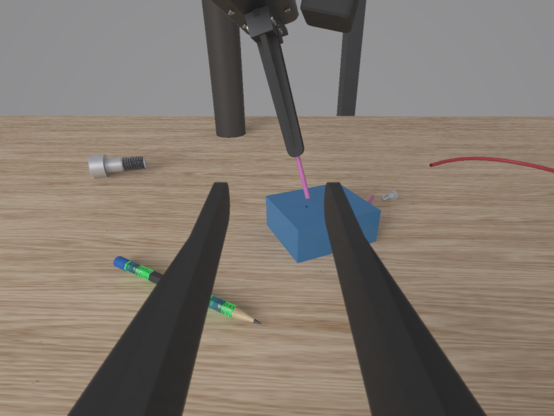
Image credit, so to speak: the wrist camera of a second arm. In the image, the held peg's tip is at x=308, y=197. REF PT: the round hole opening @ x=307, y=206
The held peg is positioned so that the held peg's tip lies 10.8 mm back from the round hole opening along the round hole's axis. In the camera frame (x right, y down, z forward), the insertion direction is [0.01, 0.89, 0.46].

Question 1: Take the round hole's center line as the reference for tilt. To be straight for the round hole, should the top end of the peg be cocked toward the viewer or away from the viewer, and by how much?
Toward the viewer, 15°

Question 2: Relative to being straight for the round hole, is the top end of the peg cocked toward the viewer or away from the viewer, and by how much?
Away from the viewer, 15°

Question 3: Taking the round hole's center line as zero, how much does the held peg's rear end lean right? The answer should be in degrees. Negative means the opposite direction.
-16

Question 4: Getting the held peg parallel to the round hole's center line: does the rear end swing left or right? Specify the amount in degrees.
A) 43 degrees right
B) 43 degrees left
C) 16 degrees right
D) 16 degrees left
C

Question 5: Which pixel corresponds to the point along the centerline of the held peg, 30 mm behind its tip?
x=299, y=164

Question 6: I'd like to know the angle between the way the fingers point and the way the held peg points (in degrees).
0 degrees

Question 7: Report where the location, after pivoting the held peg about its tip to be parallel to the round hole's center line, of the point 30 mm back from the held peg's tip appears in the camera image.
x=309, y=164

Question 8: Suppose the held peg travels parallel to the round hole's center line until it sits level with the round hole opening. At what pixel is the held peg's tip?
x=307, y=209
